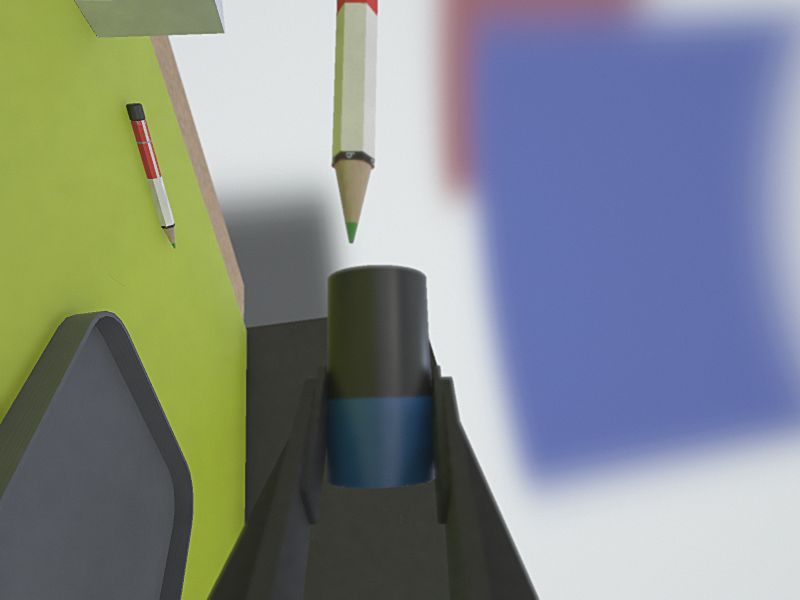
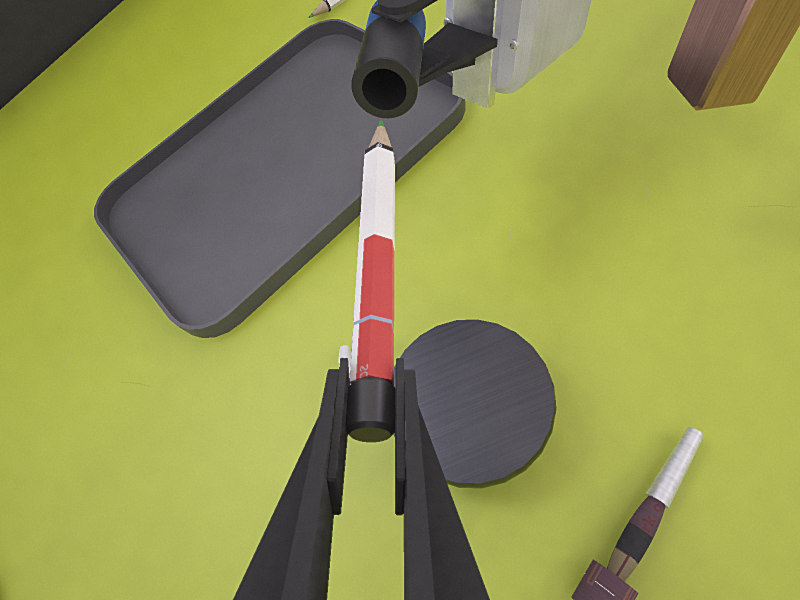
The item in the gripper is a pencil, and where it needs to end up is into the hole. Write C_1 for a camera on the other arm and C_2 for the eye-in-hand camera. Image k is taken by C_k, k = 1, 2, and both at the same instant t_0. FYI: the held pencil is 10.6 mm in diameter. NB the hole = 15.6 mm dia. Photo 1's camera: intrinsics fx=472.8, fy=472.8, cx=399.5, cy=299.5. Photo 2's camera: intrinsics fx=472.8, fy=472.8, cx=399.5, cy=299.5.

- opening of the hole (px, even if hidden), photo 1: [377, 278]
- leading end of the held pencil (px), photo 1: [351, 242]
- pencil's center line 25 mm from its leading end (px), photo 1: [353, 143]
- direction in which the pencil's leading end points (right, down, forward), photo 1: [-0.01, 0.99, -0.11]
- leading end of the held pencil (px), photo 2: [381, 121]
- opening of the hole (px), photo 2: [384, 90]
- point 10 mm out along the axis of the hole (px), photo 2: [380, 107]
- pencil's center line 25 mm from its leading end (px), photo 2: [379, 167]
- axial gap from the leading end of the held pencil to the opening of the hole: 9.2 mm
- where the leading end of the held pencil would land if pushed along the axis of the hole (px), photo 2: [384, 105]
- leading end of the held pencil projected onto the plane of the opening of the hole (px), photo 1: [351, 279]

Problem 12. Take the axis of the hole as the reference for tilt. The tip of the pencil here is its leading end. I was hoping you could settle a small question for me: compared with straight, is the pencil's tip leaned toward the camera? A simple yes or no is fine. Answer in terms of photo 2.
No

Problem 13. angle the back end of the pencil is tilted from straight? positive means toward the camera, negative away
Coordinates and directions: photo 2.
+4°

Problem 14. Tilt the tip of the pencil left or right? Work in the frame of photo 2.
Right

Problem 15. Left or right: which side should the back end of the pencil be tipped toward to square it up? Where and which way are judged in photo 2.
Left

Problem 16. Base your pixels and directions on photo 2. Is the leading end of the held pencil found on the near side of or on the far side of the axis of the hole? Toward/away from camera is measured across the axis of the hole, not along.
far side

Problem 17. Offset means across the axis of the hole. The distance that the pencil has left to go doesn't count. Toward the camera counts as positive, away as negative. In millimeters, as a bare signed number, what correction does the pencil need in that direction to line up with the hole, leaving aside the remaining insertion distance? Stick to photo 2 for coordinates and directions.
6.1
